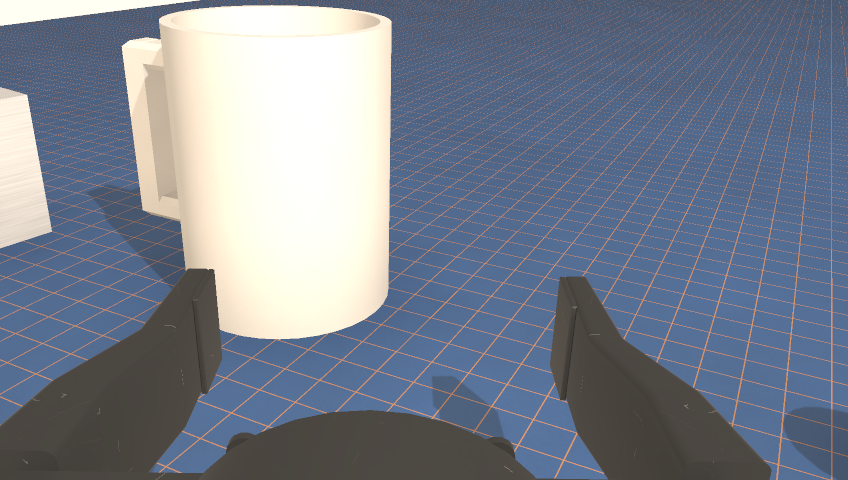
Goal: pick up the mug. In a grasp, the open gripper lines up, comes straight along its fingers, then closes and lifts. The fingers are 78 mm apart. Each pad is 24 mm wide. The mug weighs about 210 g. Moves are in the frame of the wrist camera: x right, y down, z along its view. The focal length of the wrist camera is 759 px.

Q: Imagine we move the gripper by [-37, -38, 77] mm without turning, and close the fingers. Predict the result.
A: It's held firmly, and lifts cleanly.
